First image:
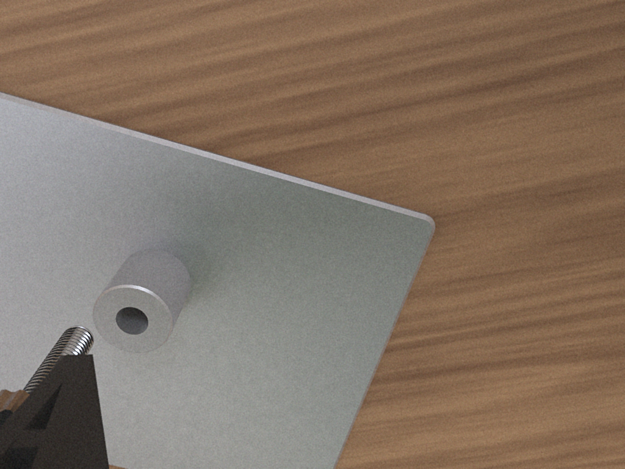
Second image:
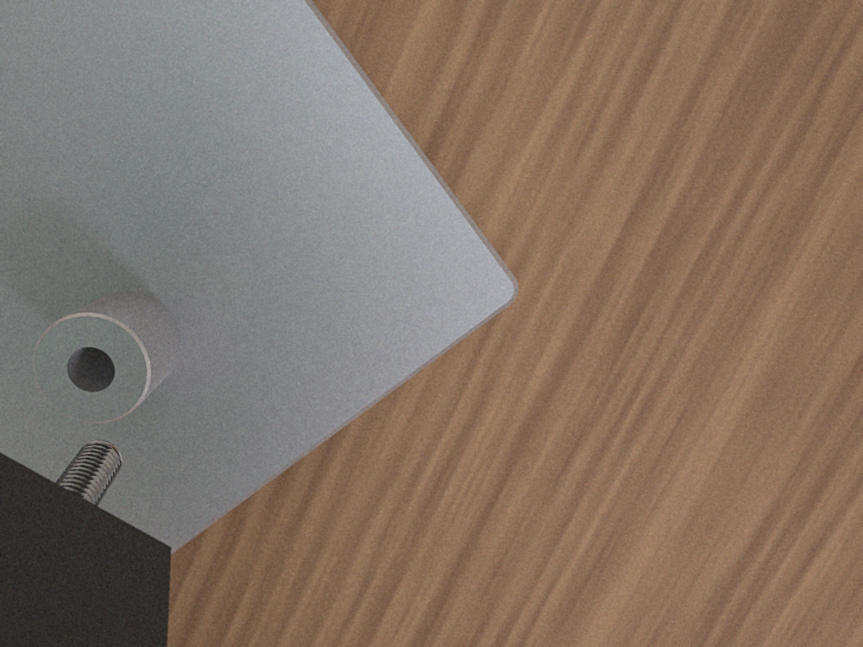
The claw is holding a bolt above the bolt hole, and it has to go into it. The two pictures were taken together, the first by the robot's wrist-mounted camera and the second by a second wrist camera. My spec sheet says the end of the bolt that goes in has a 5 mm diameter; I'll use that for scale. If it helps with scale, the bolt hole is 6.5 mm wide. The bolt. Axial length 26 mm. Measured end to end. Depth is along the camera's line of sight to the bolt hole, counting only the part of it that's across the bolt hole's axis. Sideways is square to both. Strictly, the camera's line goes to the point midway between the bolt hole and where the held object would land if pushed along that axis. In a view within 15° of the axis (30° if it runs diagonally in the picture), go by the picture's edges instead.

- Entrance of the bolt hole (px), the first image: (132, 321)
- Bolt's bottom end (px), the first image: (78, 338)
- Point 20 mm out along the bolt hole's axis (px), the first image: (93, 387)
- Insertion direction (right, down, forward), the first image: [0.02, -0.41, 0.91]
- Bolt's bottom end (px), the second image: (101, 458)
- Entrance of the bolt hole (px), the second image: (91, 369)
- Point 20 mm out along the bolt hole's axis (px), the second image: (22, 420)
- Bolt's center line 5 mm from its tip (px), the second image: (85, 481)
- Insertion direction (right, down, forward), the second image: [-0.05, -0.22, 0.97]
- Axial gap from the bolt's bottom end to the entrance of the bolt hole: 20 mm
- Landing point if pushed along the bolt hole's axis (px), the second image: (153, 402)
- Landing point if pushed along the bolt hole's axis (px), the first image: (120, 279)

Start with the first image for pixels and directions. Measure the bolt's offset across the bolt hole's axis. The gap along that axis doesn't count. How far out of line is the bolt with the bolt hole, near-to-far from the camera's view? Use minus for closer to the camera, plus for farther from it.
-7 mm

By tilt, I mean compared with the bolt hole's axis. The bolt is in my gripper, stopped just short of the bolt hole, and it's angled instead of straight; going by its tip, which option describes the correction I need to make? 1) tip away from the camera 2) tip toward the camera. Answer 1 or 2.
2

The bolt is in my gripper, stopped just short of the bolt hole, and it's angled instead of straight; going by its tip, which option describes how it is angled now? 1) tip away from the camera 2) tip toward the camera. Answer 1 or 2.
1

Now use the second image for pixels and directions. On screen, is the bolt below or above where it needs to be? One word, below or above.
below

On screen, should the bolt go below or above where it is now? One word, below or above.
above
